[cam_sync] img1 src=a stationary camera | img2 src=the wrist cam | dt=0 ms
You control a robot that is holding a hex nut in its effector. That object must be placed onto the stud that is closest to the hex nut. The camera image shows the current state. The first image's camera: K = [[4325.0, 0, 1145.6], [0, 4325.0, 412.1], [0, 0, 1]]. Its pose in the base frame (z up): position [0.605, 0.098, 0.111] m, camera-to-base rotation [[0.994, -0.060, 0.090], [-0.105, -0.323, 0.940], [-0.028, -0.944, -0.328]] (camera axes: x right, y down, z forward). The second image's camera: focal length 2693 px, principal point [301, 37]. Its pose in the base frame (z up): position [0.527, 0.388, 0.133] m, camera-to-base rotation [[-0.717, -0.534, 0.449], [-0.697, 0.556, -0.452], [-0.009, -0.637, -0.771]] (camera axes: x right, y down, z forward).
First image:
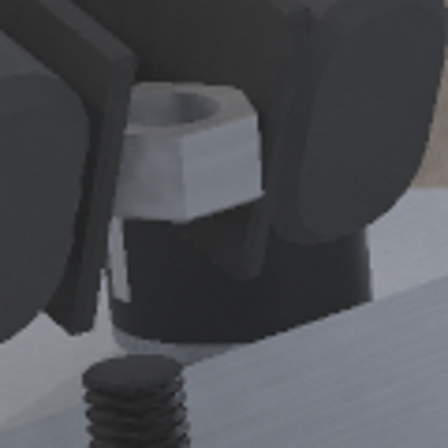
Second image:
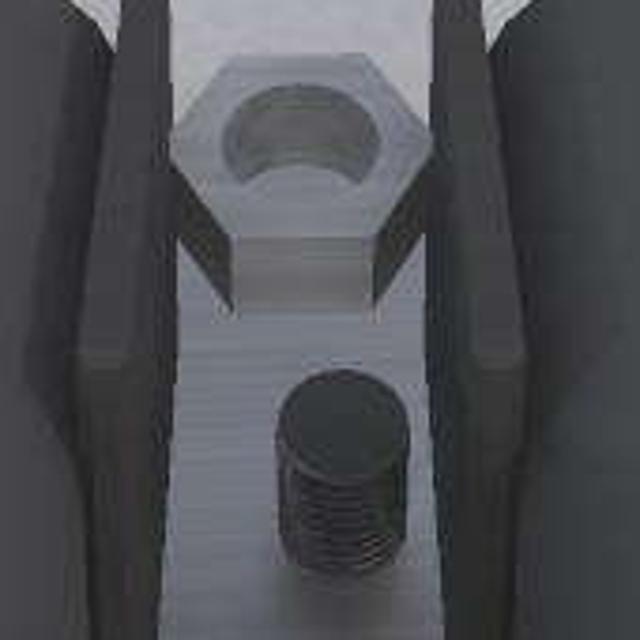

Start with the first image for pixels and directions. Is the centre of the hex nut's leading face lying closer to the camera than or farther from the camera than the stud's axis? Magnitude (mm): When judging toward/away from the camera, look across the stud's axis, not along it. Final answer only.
Closer, 1.4 mm
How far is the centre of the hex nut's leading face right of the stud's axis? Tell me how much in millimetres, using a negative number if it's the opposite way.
3.2
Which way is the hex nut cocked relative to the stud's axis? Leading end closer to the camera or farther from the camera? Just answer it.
Farther
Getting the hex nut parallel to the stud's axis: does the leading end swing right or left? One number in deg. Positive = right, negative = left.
2
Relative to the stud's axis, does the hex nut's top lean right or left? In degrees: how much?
Right, 2°
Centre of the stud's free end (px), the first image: [131, 368]
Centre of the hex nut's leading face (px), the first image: [170, 193]
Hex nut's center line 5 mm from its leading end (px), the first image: [164, 110]
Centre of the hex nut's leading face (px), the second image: [300, 223]
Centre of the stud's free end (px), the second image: [343, 423]
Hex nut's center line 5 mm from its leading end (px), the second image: [300, 144]
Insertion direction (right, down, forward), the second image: [0.01, 0.64, 0.77]
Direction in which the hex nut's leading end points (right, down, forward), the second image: [0.00, 0.68, 0.73]
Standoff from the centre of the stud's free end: 10.7 mm
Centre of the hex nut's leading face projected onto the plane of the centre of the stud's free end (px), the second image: [302, 365]
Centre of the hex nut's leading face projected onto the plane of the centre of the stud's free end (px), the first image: [188, 370]
